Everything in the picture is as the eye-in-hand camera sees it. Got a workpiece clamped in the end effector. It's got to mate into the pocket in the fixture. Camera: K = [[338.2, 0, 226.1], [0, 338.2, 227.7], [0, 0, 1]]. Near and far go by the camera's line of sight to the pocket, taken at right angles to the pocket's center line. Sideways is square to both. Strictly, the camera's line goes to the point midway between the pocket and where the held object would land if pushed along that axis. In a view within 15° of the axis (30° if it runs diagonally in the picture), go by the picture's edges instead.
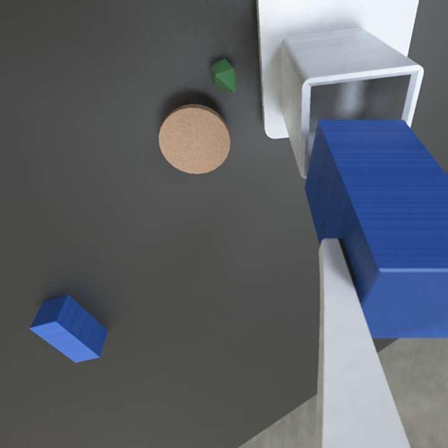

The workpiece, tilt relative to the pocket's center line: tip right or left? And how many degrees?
right, 2°
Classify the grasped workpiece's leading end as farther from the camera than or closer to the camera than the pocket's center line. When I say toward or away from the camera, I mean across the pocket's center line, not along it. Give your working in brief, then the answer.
Tip at [349, 156], pocket at [355, 128]
Gap along the axis ≈ 7.7 mm
Pushed straight in, it lands at [345, 148]
Its miss has a component of 11.5 px farther from the camera
Scale that way ≈ 1.75 px/mm
Offset = 11.5 / 1.75 = 6.6 mm
Answer: farther
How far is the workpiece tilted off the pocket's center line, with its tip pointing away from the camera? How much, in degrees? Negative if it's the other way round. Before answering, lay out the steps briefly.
If it were straight, the workpiece would be seen about 34° from end-on
It's seen about 38° from end-on
Its back end leans 38 - 34 = 4° farther from the camera, so its tip points closer to the camera
Answer: -4
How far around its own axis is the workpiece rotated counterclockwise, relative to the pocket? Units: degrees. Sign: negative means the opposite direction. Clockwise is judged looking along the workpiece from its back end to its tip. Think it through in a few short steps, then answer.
Across its tip, its midline runs from [311, 156] to [387, 156]
Matched to the pocket, that would run from [311, 159] to [388, 152]
So it's rolled about 7° clockwise
Answer: -7
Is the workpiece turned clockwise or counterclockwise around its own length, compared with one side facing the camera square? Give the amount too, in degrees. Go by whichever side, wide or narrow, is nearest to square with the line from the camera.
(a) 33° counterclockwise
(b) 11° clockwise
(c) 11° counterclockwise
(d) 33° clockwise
d
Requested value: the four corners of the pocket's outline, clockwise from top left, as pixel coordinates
[311, 87], [413, 75], [393, 163], [308, 172]
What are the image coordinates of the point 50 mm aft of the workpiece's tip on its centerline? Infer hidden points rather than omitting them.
[384, 229]
